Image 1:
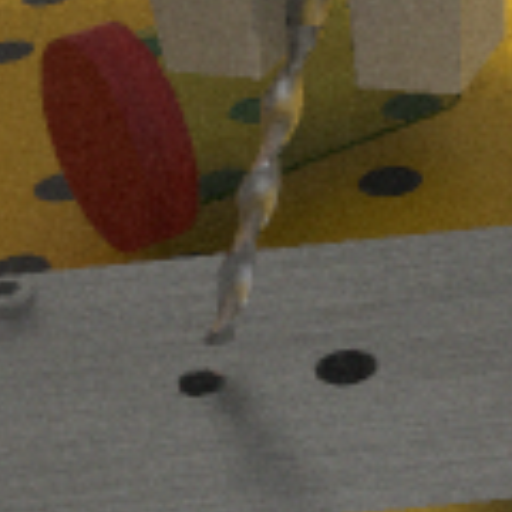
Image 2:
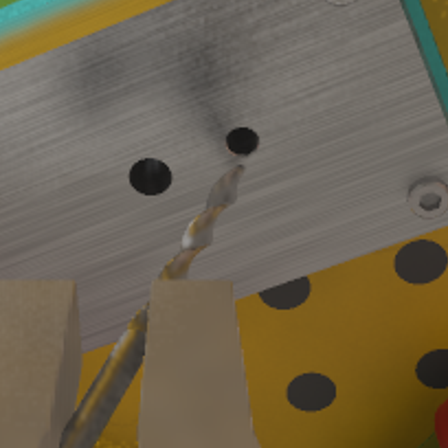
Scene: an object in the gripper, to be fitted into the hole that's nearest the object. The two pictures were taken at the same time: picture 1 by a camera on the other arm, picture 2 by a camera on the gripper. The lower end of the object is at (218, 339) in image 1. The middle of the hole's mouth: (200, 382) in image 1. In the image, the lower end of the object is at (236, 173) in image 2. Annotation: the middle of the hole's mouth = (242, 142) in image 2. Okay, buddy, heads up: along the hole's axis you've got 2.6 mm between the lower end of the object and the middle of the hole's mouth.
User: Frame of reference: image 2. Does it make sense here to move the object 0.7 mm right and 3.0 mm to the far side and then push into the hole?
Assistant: No. That move goes the wrong way. Swing the object's rear end 19° right and 6° to the near side, pivoting on its leading end. Shift the object 0.7 mm right and 3.0 mm to the near side. Then slide it straight in.
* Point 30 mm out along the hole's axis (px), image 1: (151, 74)
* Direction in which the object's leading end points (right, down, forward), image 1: [-0.26, 0.84, 0.47]
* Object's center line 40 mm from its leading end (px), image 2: (109, 387)
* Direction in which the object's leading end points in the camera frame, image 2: [0.33, -0.58, 0.75]
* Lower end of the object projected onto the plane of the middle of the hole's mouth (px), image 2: (236, 163)
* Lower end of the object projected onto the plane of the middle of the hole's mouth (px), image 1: (222, 364)
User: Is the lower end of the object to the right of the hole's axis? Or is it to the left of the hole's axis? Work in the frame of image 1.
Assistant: Right
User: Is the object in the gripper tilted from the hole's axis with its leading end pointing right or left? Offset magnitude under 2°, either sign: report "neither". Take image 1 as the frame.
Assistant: Left
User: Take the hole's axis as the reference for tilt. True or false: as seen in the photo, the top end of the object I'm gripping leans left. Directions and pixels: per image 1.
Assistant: False
